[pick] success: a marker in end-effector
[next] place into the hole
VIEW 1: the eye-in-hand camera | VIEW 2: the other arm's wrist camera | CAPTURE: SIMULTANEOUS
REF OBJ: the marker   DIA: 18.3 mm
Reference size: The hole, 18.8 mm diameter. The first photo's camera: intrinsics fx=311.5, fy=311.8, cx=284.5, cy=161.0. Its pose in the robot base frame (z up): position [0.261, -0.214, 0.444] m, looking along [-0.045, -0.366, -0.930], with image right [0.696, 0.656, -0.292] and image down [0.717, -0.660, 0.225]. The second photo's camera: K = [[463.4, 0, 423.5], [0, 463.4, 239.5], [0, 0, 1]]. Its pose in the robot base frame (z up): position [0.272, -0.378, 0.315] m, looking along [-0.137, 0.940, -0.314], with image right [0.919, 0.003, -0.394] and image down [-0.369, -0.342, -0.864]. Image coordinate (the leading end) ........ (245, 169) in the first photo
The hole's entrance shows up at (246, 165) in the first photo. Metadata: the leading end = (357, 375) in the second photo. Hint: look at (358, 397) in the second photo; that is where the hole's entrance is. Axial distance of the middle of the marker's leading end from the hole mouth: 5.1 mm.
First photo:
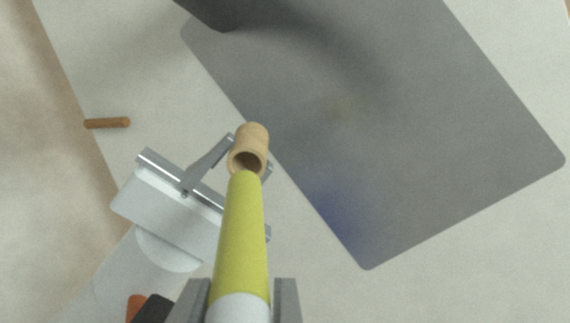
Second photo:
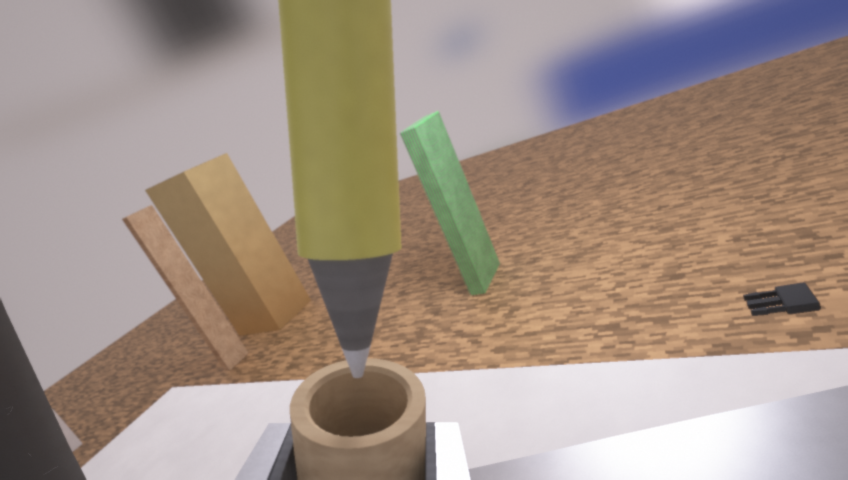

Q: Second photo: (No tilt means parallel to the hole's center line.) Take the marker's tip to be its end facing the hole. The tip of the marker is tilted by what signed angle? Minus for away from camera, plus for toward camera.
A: +11.0°
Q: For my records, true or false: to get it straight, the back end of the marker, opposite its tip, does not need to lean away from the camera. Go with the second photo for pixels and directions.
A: True
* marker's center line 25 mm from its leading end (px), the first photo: (244, 186)
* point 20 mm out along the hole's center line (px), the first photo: (242, 182)
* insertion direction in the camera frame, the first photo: [-0.01, -0.49, 0.87]
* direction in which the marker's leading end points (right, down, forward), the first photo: [-0.10, -0.34, 0.94]
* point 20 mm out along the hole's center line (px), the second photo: (353, 304)
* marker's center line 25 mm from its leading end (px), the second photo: (350, 244)
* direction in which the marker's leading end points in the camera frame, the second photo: [0.03, 0.99, 0.16]
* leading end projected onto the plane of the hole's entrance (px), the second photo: (359, 397)
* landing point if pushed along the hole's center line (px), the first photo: (246, 165)
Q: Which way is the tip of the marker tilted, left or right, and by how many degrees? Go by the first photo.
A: Left, 3.3 degrees
